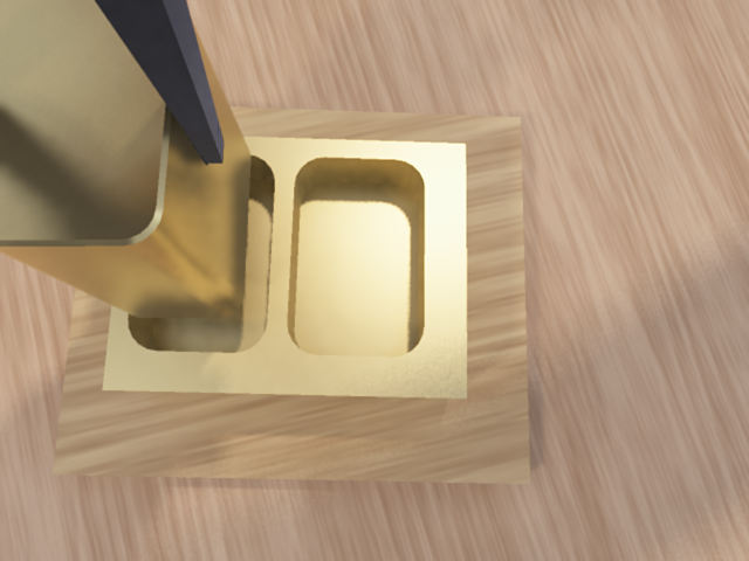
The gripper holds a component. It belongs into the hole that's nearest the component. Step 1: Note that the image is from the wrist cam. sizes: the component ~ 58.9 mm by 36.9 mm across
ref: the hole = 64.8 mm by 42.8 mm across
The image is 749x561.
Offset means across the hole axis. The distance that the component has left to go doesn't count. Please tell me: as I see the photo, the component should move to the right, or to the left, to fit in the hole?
To the right

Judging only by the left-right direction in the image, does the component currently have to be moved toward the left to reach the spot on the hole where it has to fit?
No

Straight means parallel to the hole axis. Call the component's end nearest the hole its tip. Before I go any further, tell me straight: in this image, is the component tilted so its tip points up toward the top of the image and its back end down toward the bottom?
No

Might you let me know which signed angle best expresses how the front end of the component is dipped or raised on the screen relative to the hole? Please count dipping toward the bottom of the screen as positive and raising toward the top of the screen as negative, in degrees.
+3°

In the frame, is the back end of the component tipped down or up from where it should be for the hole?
up

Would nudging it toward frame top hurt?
Yes

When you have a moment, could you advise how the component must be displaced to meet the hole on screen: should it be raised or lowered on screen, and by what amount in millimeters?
Lowered, 6.7 mm

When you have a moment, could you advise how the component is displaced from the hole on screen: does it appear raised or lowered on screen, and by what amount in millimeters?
Raised, 6.7 mm
